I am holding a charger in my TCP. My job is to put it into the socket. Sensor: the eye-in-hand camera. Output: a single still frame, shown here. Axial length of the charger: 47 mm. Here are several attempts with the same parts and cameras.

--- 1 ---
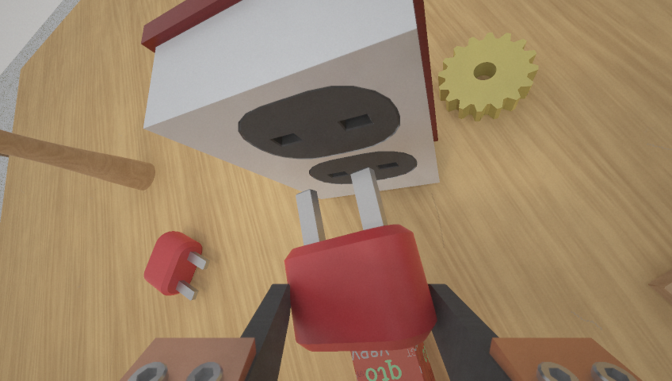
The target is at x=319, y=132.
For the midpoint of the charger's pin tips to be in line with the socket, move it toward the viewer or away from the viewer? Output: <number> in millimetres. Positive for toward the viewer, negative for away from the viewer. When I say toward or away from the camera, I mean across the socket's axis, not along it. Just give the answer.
14.0
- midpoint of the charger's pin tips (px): x=332, y=181

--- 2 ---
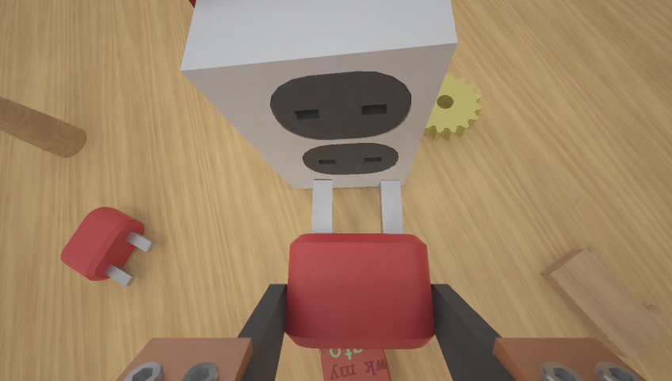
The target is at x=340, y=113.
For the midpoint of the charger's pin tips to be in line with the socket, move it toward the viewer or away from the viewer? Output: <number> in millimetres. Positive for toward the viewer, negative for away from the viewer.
7.9
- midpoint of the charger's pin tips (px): x=356, y=180

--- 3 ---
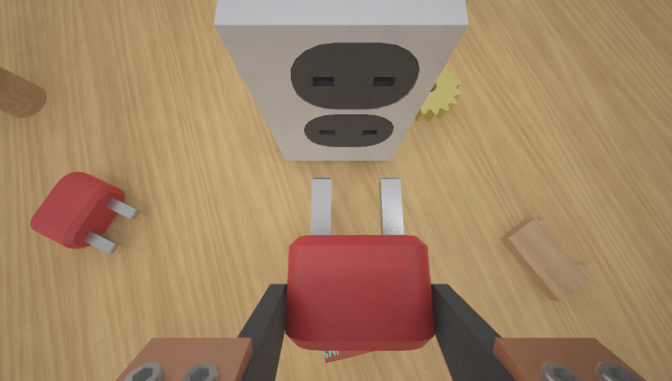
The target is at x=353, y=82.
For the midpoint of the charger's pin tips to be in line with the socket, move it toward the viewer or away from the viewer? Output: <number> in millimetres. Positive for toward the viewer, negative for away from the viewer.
0.0
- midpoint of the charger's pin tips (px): x=355, y=179

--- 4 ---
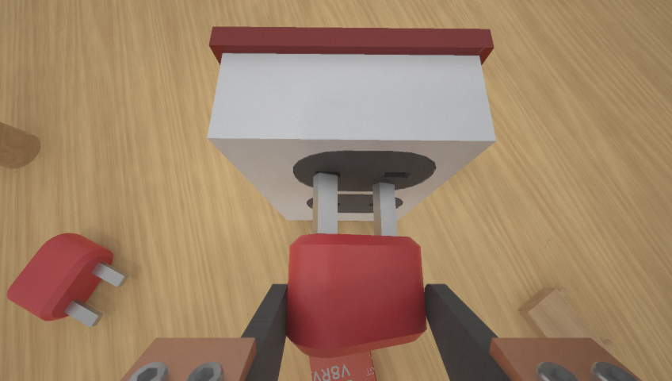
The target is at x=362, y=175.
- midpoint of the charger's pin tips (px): x=356, y=179

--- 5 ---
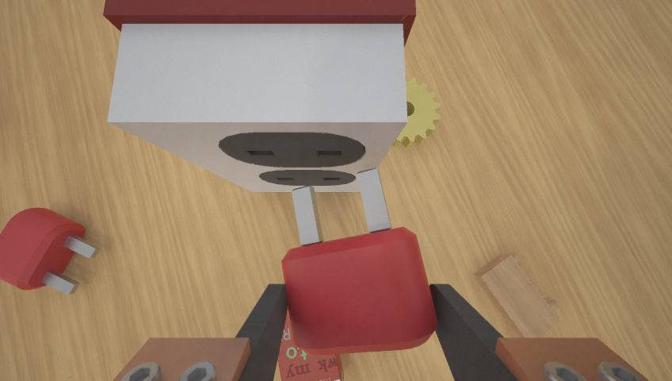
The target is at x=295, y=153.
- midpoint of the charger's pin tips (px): x=333, y=179

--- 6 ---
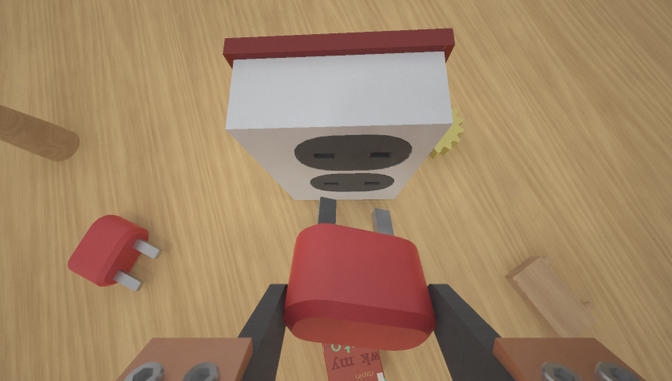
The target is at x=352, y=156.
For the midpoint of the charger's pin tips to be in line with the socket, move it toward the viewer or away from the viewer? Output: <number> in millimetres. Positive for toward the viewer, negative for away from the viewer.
6.2
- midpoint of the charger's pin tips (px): x=354, y=206
